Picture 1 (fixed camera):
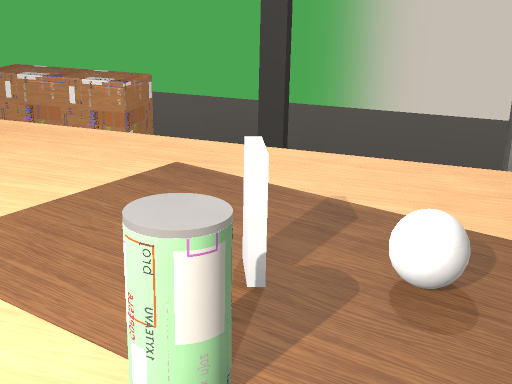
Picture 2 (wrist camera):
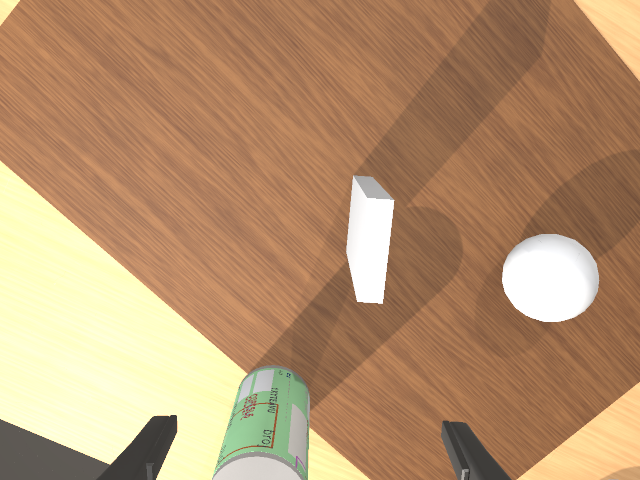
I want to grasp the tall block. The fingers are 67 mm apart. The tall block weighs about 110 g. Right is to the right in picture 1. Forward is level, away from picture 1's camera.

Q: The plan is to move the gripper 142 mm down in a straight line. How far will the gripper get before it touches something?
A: All the way
